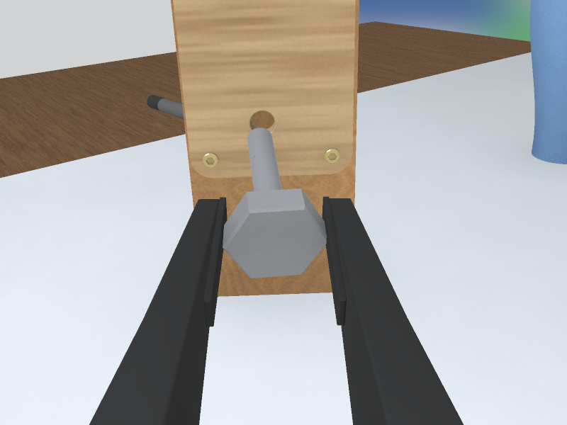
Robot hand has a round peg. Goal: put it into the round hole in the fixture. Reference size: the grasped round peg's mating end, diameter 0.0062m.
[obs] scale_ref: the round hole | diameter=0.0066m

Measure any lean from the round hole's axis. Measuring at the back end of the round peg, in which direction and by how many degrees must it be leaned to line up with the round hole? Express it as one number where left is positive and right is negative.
+7°

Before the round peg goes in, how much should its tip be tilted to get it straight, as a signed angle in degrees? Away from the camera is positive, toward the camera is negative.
+14°

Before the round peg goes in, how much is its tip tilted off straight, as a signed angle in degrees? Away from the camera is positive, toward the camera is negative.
-14°

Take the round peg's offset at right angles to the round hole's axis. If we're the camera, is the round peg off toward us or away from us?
away from us

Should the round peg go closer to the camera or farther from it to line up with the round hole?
Closer

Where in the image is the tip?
(259, 138)

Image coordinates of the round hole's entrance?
(262, 123)

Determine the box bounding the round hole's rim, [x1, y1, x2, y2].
[249, 111, 274, 135]

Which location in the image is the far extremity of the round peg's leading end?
(258, 148)

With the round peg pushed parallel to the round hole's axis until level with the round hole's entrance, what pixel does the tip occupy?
(260, 126)

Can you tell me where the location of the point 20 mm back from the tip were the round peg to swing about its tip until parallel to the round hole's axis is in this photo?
(257, 168)
